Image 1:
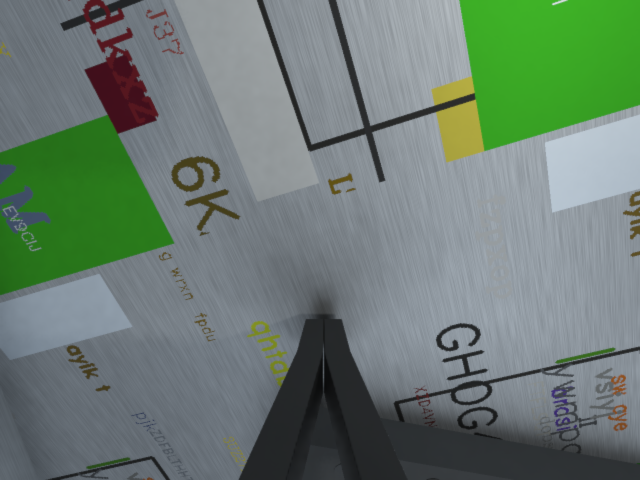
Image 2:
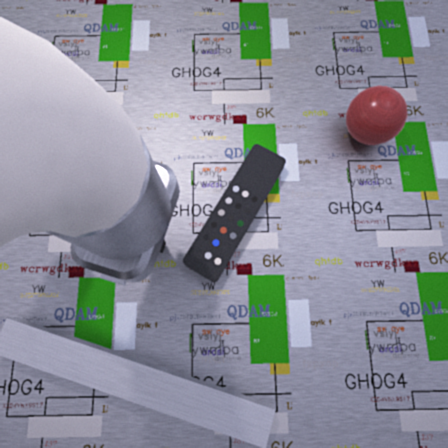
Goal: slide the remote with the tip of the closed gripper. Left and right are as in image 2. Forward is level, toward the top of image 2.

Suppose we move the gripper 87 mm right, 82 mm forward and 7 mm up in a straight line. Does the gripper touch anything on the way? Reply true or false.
true
